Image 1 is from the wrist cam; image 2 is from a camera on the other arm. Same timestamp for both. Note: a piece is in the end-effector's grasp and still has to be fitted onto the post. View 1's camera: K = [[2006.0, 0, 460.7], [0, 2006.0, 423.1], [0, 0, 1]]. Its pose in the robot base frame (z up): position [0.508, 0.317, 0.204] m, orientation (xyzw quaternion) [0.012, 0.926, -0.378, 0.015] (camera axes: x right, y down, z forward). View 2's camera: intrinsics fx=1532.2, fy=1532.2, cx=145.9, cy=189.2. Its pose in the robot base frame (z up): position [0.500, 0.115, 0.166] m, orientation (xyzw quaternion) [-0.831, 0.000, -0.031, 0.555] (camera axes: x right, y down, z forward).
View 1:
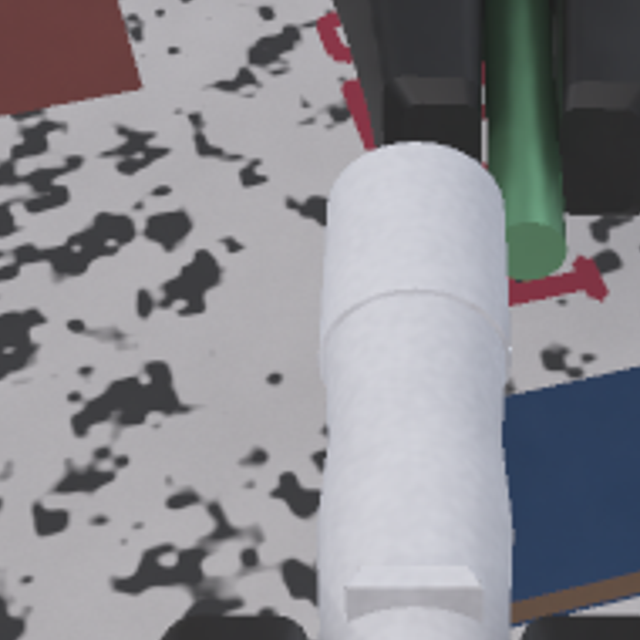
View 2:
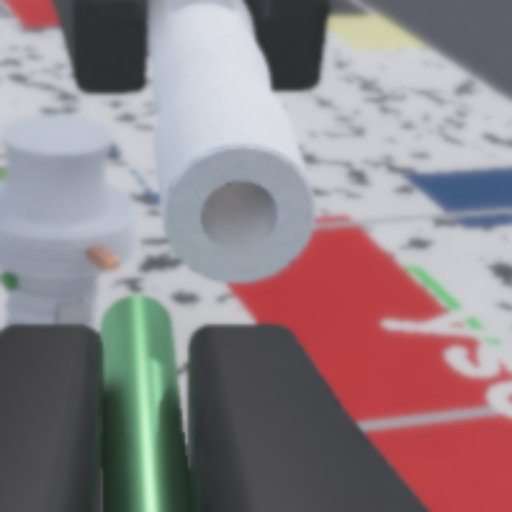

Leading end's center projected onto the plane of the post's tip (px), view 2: (244, 239)
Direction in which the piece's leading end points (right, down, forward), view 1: [-0.01, -0.69, 0.72]

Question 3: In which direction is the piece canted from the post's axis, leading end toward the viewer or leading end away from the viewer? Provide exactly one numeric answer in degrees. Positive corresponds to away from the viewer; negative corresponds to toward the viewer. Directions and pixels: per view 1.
2

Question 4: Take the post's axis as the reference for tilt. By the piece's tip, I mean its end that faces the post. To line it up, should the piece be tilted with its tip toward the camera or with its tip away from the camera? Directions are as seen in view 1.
Tilt it 2° with its tip toward the camera.
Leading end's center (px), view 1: (415, 211)
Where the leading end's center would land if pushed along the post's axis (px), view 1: (416, 171)

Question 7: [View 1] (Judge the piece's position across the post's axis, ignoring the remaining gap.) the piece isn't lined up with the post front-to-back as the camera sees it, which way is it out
forward, toward the camera
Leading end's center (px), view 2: (239, 216)
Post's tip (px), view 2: (136, 327)
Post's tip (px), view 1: (528, 251)
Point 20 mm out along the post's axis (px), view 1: (539, 467)
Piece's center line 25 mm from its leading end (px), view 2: (212, 95)

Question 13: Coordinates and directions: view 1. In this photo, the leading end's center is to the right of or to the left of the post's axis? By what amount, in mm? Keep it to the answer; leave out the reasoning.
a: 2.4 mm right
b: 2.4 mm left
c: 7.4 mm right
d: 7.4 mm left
d

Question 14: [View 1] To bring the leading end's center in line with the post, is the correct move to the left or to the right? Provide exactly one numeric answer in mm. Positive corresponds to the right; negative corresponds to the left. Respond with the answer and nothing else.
7.4
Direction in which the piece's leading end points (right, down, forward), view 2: [0.04, 0.41, -0.91]
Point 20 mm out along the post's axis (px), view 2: (129, 217)
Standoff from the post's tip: 4.1 mm

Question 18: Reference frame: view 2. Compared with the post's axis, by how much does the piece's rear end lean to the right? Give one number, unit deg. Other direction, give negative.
0

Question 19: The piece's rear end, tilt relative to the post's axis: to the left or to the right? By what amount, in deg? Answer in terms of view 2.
0°
